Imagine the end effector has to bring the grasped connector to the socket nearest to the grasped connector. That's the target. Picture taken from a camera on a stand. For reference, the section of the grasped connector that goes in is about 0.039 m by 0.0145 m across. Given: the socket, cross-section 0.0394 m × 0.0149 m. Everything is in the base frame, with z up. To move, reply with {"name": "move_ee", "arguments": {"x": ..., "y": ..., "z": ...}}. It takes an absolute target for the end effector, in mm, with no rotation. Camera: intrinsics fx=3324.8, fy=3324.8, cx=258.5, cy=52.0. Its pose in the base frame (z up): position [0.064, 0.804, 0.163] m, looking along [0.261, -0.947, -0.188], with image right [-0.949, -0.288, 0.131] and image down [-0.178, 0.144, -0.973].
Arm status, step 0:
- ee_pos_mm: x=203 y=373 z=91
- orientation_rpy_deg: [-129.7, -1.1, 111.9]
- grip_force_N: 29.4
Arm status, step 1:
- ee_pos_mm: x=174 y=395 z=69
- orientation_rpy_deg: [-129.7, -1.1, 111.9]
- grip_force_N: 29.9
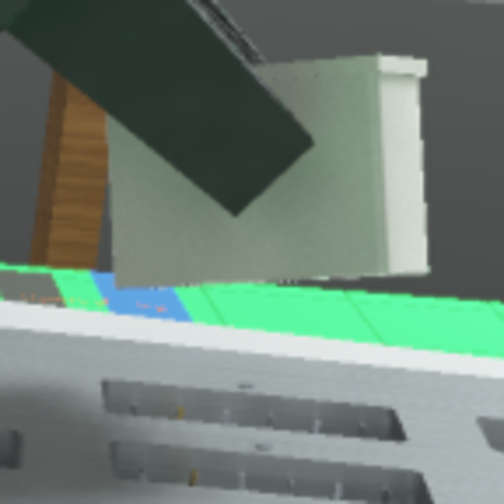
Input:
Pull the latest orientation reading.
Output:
[-129.7, -1.1, 111.9]

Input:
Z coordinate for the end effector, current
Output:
69 mm

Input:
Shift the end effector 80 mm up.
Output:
{"name": "move_ee", "arguments": {"x": 174, "y": 395, "z": 149}}
